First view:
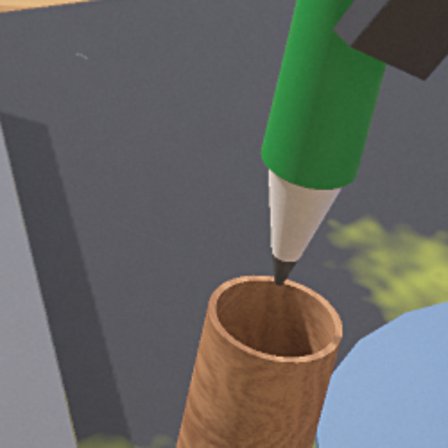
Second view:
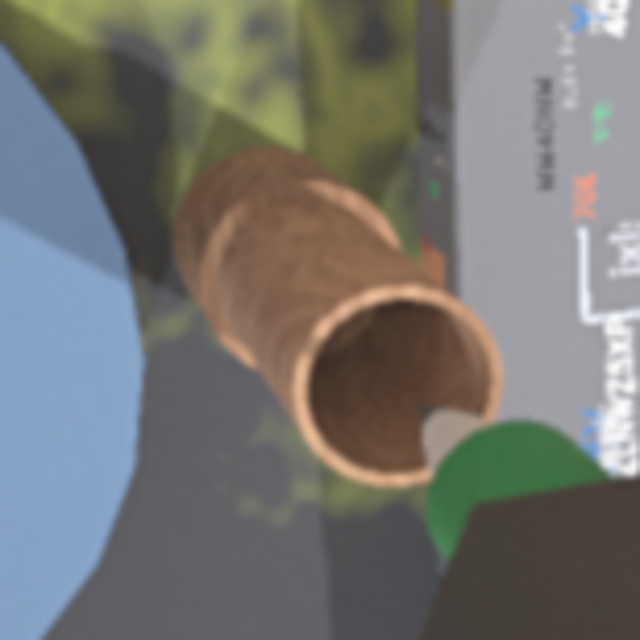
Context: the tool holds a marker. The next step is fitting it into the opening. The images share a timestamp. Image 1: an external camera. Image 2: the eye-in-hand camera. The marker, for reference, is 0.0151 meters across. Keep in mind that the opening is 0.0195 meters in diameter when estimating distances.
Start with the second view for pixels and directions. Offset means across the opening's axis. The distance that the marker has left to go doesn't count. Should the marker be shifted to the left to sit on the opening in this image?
Yes
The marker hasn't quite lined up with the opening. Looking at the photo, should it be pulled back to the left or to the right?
It should be pulled back to the left.
